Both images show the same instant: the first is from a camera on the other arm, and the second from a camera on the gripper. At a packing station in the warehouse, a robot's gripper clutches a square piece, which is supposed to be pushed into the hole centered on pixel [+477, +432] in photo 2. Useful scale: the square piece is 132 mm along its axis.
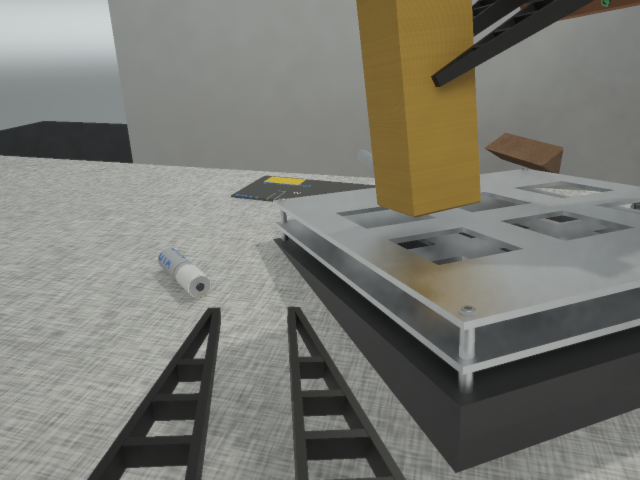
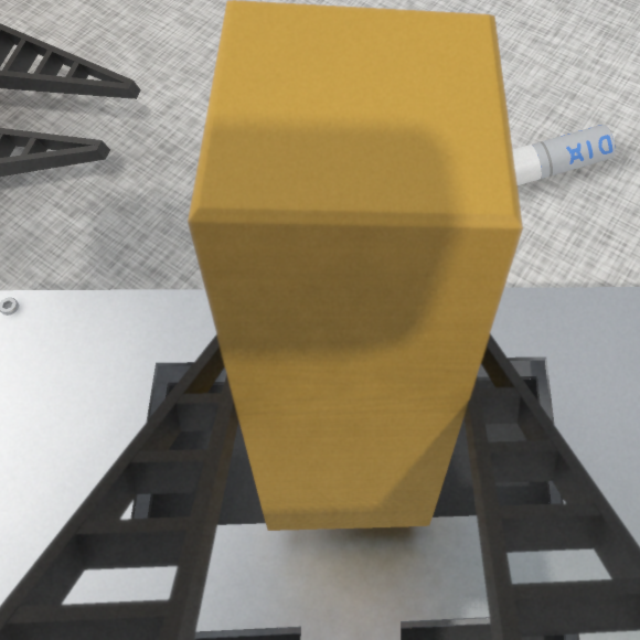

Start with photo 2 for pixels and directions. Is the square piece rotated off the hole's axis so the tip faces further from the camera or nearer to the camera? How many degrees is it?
nearer, 4 deg
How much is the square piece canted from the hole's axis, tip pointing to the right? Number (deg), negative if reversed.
-1
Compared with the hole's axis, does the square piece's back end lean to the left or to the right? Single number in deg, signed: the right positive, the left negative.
1
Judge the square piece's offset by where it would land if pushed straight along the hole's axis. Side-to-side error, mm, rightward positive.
-33 mm
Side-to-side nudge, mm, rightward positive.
33 mm
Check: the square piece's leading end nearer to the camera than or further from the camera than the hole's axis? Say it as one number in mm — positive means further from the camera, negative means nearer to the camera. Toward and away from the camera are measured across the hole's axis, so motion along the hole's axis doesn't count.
-14
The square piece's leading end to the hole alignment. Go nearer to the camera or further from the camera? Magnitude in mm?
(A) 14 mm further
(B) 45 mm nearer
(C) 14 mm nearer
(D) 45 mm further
A
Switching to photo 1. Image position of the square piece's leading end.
[426, 204]
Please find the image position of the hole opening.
[383, 215]
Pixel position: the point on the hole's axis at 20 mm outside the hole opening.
[383, 182]
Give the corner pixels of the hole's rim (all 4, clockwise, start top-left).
[335, 212], [398, 204], [436, 217], [366, 228]
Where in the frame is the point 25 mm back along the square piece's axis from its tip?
[423, 158]
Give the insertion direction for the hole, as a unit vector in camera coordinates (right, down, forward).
[0.05, 0.96, 0.28]
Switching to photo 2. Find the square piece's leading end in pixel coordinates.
[351, 451]
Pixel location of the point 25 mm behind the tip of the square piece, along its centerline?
[352, 413]
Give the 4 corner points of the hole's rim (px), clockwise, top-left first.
[397, 359], [546, 356], [564, 512], [399, 518]
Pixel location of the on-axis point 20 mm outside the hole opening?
[485, 409]
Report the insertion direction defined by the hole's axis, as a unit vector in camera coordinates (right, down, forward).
[-0.09, 0.54, 0.84]
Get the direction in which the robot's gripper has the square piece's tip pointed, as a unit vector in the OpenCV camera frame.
[-0.12, 0.60, 0.79]
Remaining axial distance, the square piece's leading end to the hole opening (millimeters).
12 mm
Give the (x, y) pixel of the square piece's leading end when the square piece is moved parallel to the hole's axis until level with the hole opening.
[352, 463]
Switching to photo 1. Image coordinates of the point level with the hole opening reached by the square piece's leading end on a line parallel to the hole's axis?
[426, 226]
